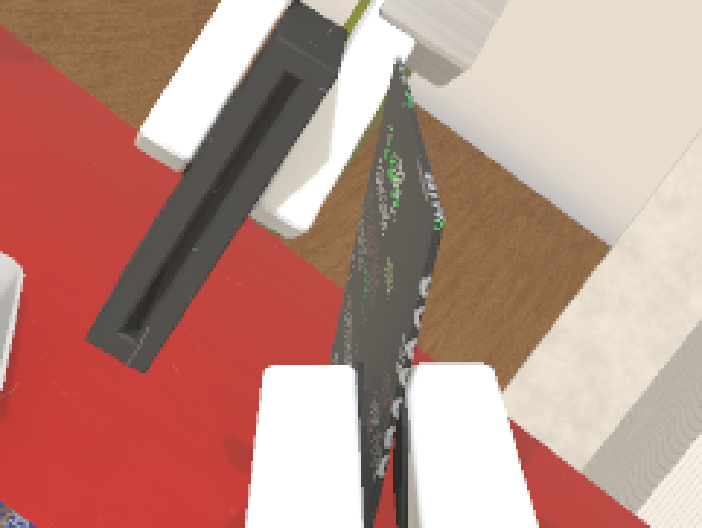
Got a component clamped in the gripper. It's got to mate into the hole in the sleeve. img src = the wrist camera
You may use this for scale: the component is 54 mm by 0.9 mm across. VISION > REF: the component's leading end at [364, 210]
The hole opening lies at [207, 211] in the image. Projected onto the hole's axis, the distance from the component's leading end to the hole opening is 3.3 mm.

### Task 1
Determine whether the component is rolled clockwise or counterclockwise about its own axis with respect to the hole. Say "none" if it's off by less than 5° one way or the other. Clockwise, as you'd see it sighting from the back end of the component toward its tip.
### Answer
Counterclockwise

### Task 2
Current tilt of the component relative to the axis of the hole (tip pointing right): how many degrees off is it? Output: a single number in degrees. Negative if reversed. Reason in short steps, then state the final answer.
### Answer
Tip at [364, 210]
50 mm back along its center line: [373, 326]
If it were straight, that would be at [352, 334]
The difference has a component of 18.1 px right
At about 7.57 px/mm, that's 18.1 / 7.57 = 2.4 mm
Its back end leans asin(2.4 / 50) = 3° that way, so its tip points left
Final answer: -3

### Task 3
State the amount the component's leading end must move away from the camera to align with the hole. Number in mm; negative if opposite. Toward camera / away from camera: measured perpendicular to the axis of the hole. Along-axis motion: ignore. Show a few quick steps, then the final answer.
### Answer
Tip at [364, 210], hole at [207, 211]
Gap along the axis ≈ 3.3 mm
Pushed straight in, it lands at [365, 204]
Its miss has a component of 48.5 px towards the camera
Scale that way ≈ 5.52 px/mm
Offset = 48.5 / 5.52 = 8.8 mm
Final answer: +8.8

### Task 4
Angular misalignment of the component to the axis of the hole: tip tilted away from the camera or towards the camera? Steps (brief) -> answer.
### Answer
If it were straight, the component would be seen about 19° from end-on
It's seen about 18° from end-on
Its back end leans 19 - 18 = 1° towards the camera, so its tip points away from the camera
Final answer: Away

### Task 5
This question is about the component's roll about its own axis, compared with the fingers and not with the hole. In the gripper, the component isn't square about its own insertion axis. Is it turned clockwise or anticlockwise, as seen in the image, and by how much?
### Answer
clockwise, 11°

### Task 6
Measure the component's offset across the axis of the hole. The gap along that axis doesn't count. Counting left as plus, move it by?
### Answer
25.7 mm
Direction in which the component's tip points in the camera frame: [-0.04, -0.23, 0.97]
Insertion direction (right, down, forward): [0.02, -0.25, 0.97]
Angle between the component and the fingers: 0°
